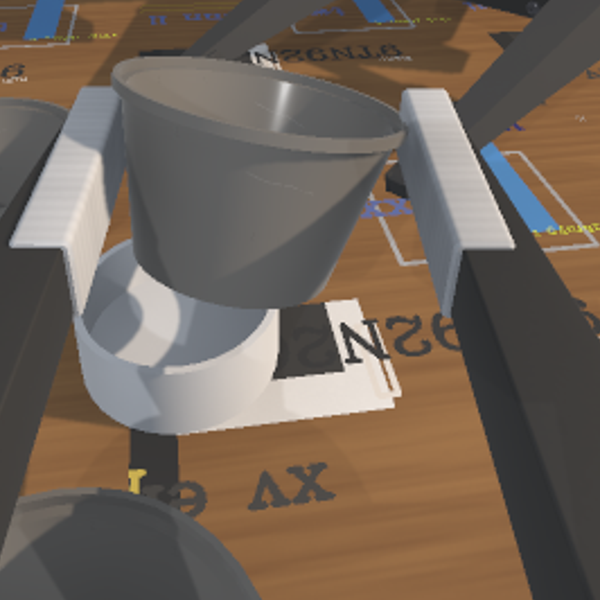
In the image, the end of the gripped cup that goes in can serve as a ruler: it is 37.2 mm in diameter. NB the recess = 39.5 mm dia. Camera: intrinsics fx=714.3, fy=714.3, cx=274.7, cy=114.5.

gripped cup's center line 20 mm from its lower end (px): (250, 158)
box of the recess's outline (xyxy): [81, 232, 270, 366]
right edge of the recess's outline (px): (270, 284)
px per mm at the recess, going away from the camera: 3.4
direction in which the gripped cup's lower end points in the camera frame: [-0.19, 0.95, 0.23]
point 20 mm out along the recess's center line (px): (171, 215)
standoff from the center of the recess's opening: 15.8 mm
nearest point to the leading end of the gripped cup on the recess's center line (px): (172, 232)

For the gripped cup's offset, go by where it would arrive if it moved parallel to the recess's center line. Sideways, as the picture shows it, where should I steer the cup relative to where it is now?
Further left

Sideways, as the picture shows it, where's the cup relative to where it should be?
Too far right

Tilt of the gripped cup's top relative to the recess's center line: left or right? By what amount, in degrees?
12° right

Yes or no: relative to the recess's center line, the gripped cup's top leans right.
yes

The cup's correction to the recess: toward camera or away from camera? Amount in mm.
Away from camera, 8.7 mm.

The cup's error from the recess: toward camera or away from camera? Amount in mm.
Toward camera, 8.7 mm.

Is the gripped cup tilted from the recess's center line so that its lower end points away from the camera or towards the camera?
towards

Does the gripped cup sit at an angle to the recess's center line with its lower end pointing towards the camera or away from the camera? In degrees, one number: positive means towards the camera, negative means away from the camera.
14
